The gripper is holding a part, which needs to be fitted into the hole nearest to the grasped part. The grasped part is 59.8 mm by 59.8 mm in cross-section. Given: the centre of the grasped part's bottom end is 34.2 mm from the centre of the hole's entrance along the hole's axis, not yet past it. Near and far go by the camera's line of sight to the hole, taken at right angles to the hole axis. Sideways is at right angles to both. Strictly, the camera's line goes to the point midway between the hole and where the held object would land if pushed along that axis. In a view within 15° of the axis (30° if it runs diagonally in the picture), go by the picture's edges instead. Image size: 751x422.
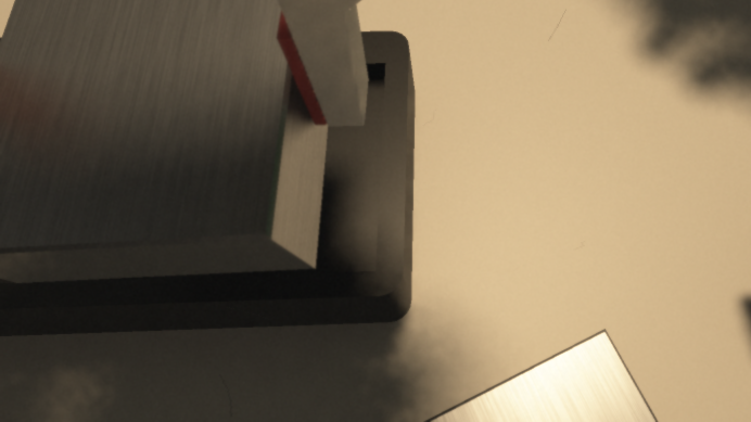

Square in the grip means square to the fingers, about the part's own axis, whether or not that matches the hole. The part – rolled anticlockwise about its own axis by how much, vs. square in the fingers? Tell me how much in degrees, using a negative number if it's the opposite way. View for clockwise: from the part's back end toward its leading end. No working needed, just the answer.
0

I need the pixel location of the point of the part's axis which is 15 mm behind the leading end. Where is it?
[150, 102]

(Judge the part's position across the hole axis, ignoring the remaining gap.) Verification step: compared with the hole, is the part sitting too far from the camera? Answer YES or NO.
NO

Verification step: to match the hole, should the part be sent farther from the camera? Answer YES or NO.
YES

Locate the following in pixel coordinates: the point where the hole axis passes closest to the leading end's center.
[217, 86]

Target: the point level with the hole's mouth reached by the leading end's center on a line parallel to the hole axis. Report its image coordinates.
[242, 203]

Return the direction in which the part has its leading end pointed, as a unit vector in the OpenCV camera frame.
[0.10, 0.41, 0.91]

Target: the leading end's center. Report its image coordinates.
[191, 136]

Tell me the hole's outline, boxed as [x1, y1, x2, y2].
[109, 63, 385, 279]

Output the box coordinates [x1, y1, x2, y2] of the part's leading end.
[24, 12, 336, 279]

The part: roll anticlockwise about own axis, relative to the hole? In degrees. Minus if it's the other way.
-1

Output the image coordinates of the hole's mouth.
[261, 160]

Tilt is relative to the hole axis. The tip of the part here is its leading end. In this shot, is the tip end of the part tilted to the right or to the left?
It's tilted to the right.

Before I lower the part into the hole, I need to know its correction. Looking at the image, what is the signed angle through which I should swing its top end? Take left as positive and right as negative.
-9°
